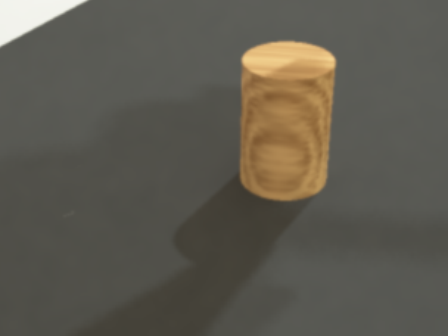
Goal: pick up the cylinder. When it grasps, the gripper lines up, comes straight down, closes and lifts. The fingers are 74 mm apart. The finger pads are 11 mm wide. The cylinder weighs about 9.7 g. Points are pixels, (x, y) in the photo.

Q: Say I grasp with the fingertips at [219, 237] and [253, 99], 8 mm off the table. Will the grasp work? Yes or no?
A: No
